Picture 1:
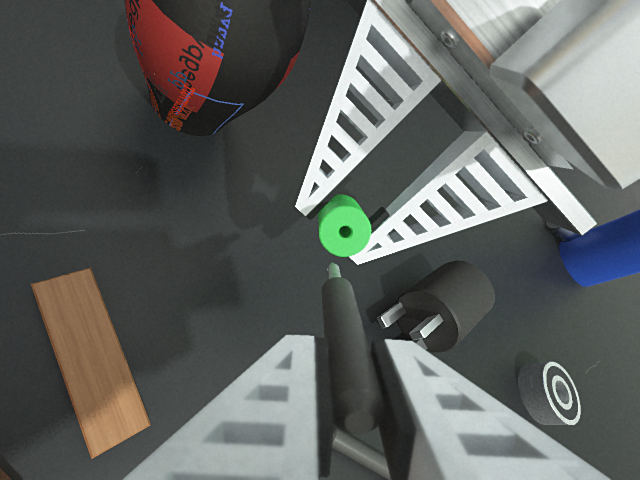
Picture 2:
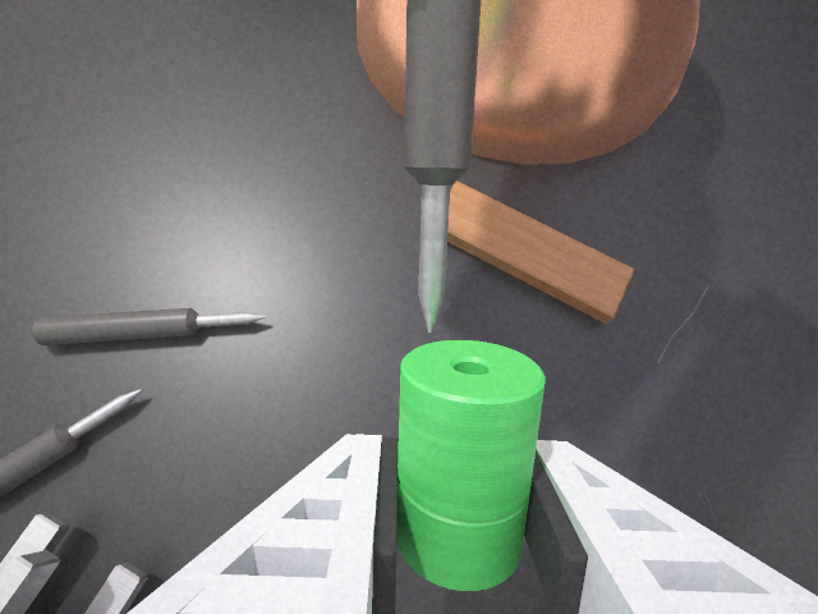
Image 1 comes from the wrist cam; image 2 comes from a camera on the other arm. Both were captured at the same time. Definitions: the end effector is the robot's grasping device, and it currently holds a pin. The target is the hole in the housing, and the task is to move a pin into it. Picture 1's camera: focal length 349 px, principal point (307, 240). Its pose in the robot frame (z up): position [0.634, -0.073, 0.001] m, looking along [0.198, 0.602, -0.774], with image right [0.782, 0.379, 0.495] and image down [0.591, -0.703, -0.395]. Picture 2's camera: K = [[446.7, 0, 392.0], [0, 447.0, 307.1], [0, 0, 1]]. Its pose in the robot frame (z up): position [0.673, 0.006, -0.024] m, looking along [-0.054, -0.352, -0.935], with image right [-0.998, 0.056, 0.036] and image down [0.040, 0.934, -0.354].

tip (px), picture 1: (332, 263)
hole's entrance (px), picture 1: (345, 232)
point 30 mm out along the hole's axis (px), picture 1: (356, 268)
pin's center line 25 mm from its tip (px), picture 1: (338, 299)
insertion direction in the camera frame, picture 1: [0.02, -0.28, 0.96]
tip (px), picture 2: (430, 332)
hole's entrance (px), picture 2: (471, 365)
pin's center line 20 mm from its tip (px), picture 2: (436, 170)
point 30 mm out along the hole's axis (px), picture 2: (496, 57)
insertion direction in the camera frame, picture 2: [-0.02, 0.95, 0.31]
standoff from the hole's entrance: 0.2 mm
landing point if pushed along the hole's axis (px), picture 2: (429, 333)
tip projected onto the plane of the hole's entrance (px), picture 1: (332, 263)

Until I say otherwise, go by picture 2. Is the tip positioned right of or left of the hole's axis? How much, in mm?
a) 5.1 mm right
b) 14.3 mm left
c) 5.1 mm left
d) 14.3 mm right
c

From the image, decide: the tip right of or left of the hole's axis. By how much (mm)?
left, 5.1 mm

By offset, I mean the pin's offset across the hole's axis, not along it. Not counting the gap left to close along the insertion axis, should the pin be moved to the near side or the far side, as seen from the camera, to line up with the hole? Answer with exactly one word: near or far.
near

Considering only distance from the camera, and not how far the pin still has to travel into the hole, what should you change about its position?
Move it closer to the camera

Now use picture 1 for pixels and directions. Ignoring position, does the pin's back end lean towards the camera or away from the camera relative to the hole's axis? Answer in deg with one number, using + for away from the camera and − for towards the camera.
0

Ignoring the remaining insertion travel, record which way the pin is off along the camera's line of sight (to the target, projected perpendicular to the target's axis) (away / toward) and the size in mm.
Away, 8.5 mm

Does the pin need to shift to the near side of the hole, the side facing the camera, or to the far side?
near
